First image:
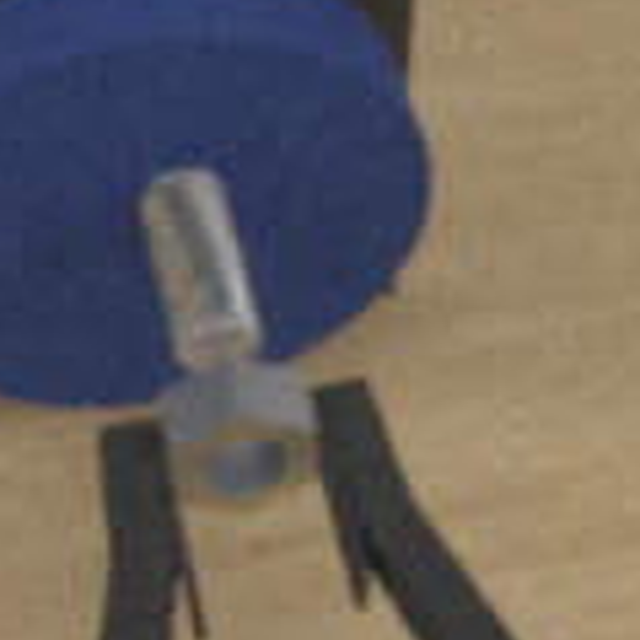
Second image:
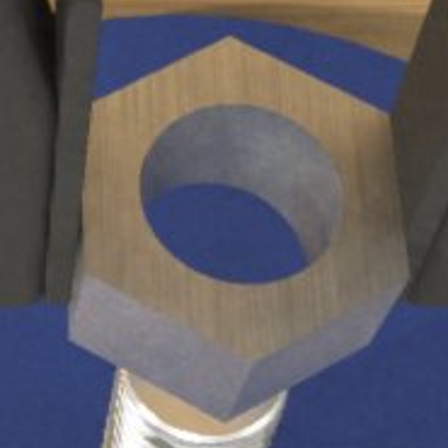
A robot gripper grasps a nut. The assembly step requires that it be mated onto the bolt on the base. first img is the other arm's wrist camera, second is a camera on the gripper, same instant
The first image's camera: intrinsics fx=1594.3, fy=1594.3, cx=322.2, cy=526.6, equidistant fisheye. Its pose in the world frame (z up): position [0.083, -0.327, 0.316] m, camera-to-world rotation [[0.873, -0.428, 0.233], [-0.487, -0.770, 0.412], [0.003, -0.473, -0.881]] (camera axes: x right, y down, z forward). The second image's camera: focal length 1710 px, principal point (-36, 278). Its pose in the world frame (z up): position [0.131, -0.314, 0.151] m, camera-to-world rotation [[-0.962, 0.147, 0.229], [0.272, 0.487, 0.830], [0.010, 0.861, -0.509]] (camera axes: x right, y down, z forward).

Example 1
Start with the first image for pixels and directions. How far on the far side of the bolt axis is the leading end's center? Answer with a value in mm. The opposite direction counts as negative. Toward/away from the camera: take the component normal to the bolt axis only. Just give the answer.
4.4
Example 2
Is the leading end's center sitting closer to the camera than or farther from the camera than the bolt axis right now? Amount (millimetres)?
Farther, 4.4 mm
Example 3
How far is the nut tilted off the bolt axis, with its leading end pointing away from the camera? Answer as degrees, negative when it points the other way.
5
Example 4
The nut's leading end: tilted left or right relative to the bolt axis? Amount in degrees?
Right, 1°
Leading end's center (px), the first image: (232, 407)
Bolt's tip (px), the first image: (218, 348)
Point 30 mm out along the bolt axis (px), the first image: (253, 488)
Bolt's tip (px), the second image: (205, 364)
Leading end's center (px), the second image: (213, 265)
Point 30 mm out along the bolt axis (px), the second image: (253, 180)
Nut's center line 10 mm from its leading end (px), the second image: (233, 212)
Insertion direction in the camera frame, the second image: [0.00, 0.51, 0.86]
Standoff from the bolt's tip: 10.2 mm
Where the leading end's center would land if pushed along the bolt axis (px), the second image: (199, 322)
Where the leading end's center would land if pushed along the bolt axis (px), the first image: (221, 361)
